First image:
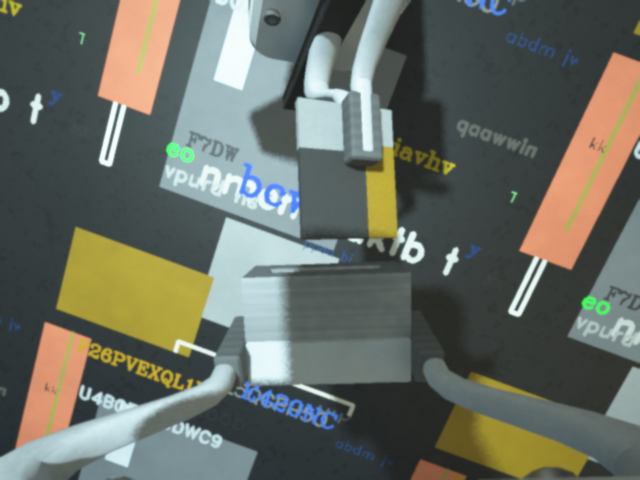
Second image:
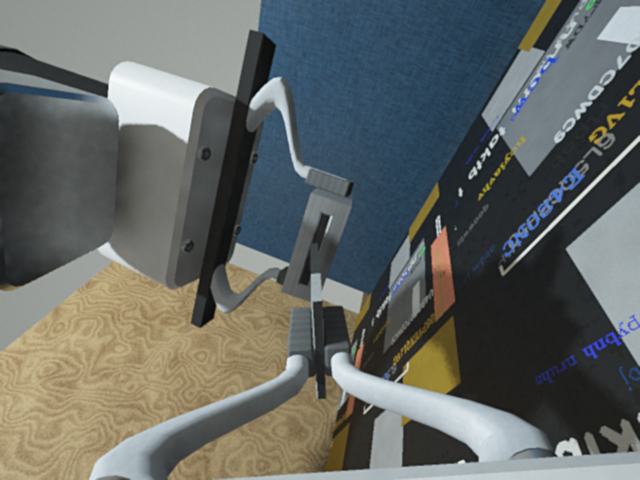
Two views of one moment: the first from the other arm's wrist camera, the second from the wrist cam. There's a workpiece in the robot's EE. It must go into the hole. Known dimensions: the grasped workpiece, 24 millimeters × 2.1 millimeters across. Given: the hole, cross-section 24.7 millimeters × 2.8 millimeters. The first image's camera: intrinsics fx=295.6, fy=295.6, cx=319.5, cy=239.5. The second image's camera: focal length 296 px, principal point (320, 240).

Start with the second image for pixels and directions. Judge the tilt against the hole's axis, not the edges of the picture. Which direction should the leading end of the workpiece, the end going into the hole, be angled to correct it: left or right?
right

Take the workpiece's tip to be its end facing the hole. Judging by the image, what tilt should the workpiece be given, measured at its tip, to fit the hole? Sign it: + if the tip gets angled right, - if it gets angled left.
9°

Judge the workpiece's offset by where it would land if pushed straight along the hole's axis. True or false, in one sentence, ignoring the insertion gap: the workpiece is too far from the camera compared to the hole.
True, it is too far from the camera.

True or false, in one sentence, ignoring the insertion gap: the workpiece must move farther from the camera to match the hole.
False, it must not move farther from the camera.

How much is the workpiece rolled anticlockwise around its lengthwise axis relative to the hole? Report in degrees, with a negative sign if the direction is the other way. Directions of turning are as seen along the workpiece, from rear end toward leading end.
20

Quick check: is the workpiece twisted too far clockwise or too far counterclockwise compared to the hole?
counterclockwise

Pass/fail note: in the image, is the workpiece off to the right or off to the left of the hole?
Off to the right

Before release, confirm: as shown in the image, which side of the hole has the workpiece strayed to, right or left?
Right

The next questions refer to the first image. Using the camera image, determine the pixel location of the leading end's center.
(350, 238)

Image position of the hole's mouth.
(325, 268)

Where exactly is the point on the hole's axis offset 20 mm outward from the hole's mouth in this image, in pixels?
(322, 178)

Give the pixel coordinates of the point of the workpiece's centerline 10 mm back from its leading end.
(349, 196)

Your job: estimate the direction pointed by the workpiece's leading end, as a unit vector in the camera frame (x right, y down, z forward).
[0.04, 1.00, -0.05]

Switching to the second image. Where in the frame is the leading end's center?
(315, 280)

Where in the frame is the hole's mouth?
(314, 251)

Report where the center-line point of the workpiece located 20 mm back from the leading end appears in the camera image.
(317, 318)

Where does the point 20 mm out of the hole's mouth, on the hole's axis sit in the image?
(303, 277)

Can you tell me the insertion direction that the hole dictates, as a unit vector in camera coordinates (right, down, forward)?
[0.12, -0.28, 0.95]

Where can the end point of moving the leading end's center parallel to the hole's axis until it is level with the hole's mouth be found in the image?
(318, 272)

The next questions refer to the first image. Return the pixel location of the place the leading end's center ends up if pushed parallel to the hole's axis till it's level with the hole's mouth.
(351, 265)
